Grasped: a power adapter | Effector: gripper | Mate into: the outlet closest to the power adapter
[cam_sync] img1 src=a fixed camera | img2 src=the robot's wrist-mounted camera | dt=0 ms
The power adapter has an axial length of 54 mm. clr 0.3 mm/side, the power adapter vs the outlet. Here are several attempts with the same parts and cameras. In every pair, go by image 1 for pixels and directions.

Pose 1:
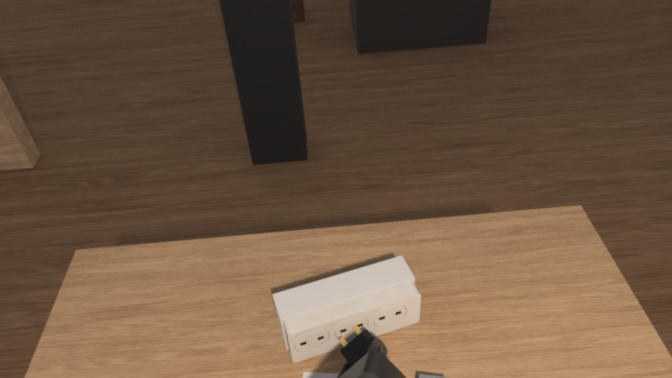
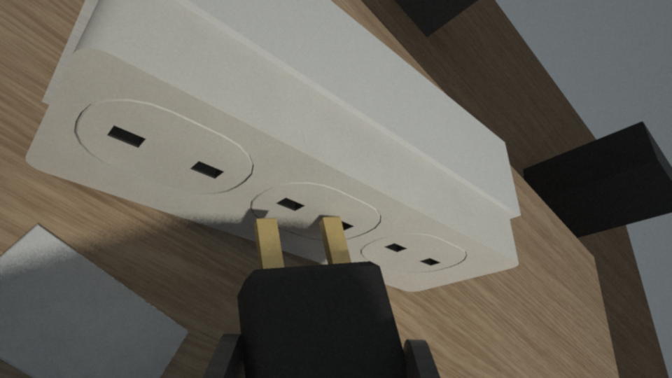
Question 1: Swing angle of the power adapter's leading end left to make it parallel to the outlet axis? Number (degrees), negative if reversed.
-12
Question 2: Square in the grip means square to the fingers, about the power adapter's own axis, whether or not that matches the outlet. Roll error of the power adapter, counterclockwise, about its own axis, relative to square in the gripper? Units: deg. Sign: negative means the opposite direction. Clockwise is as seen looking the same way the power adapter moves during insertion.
-19
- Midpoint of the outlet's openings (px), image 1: [351, 328]
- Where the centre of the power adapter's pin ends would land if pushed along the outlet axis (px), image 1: [346, 330]

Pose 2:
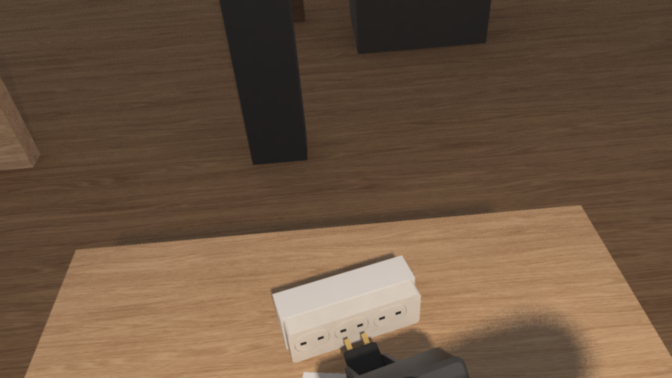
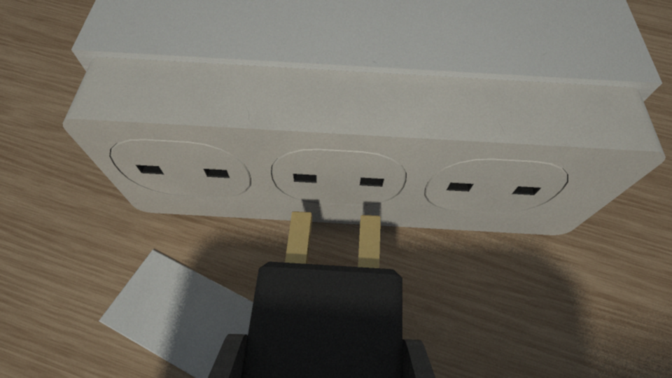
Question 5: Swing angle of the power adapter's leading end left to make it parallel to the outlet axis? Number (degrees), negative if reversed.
2
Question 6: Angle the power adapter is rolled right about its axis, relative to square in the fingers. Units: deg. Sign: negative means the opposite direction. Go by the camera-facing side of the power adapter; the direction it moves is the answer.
-4
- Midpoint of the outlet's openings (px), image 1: [351, 328]
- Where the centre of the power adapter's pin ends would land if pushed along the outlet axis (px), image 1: [351, 329]
